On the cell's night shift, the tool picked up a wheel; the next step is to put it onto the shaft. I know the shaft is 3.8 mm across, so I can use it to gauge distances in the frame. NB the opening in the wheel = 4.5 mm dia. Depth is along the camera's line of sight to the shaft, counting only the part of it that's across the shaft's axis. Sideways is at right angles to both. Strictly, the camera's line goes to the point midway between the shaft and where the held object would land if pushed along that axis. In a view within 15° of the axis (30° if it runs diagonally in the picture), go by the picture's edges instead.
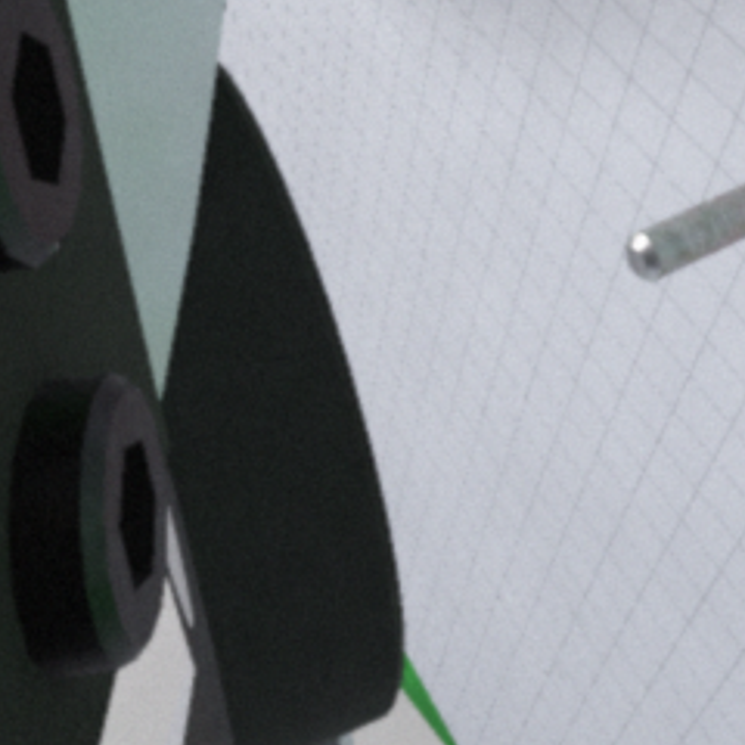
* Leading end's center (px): (277, 356)
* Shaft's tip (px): (635, 261)
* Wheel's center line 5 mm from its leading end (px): (202, 382)
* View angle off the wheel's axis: 81 degrees
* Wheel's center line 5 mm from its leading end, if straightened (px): (206, 387)
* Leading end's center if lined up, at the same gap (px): (298, 417)
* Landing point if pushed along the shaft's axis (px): (616, 210)
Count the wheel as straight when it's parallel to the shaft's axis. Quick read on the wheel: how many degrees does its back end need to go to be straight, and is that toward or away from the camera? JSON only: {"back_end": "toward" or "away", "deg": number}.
{"back_end": "toward", "deg": 7}
